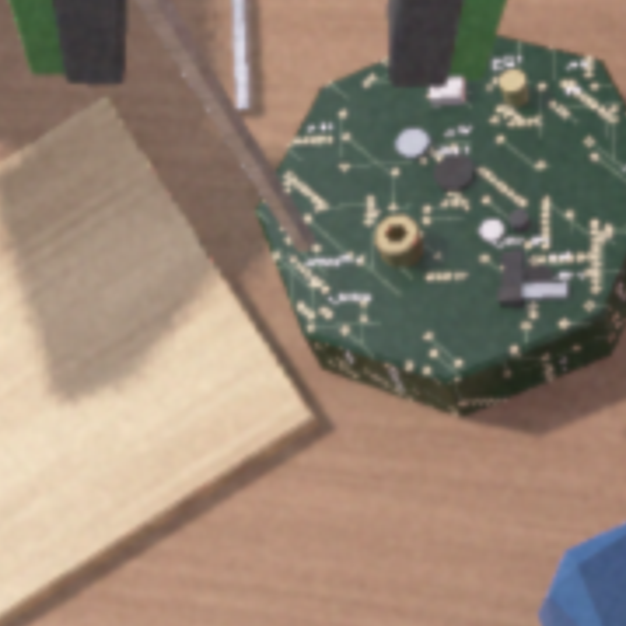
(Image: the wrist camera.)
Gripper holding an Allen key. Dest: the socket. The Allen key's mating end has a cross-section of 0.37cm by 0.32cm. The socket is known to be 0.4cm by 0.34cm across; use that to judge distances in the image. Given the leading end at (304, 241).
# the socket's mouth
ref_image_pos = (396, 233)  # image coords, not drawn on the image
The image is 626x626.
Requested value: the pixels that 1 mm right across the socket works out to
6.0

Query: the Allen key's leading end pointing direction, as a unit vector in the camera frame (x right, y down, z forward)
[0.24, 0.26, 0.94]

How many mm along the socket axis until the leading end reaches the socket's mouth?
27.8 mm

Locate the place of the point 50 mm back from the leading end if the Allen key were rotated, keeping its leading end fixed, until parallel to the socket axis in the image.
(205, 43)

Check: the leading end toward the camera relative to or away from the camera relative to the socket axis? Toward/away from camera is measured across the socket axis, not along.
Toward

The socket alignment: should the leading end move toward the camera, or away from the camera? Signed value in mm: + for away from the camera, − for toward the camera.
12.2

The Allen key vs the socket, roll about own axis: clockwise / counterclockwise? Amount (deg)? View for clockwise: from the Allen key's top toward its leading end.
Can't tell exactly from this view: somewhere between 10 degrees clockwise and 34 degrees counterclockwise. I'd look again from closer, or from another side.

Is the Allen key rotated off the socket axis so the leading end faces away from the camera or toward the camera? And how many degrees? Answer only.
Away, 10 degrees

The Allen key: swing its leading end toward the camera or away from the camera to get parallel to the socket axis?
Toward

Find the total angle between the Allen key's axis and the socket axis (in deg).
10 degrees
